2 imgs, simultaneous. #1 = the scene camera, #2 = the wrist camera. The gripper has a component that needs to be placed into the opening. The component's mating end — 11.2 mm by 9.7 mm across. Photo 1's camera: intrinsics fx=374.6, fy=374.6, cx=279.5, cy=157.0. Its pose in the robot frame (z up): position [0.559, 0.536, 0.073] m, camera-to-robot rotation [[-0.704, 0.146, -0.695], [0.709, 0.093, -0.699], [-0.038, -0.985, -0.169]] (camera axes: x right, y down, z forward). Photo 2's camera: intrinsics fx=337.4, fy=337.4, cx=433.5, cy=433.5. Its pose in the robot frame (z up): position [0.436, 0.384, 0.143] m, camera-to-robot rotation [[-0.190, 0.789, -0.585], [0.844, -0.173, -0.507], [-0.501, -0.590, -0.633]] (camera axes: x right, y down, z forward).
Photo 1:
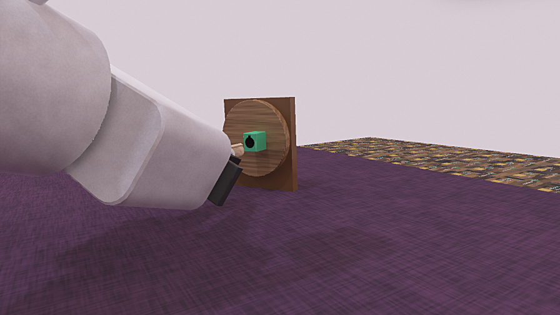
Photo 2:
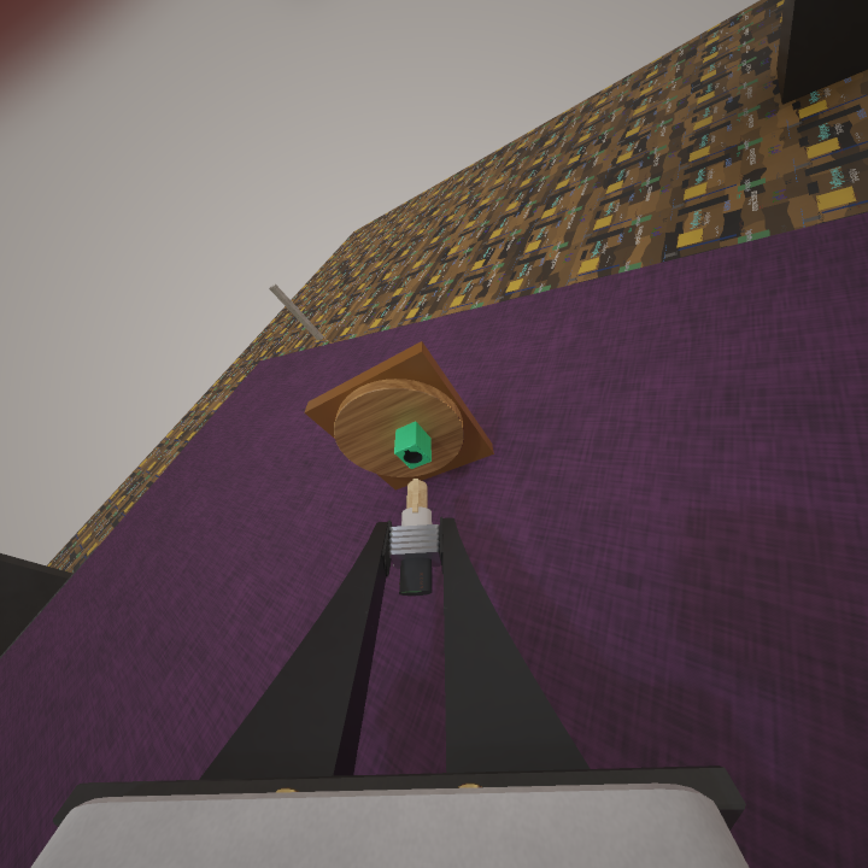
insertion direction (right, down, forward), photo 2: [-0.02, -0.72, 0.69]
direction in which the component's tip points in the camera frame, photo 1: [0.51, -0.16, 0.84]
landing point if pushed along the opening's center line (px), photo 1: (249, 147)
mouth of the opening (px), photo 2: (413, 457)
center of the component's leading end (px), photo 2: (417, 485)
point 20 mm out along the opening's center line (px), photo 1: (235, 145)
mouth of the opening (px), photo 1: (249, 142)
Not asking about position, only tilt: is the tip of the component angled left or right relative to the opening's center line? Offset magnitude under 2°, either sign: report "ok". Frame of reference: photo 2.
ok
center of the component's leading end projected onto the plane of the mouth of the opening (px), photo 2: (417, 462)
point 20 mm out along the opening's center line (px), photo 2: (412, 489)
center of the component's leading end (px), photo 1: (239, 150)
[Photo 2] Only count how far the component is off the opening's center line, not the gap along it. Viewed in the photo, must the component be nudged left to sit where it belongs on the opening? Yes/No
Yes
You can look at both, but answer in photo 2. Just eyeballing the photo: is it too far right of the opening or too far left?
It's too far right.
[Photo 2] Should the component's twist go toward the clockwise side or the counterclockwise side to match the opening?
counterclockwise
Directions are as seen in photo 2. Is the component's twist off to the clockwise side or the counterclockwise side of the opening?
clockwise
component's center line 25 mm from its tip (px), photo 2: (416, 532)
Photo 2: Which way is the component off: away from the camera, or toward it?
away
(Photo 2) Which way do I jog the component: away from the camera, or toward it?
toward
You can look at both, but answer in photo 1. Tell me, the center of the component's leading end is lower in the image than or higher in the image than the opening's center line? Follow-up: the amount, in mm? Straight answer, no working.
4.5 mm lower
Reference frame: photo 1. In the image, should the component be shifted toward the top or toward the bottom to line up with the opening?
Toward the top
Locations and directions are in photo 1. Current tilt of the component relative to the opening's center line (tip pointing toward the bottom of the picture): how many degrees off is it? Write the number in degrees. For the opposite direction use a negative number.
0
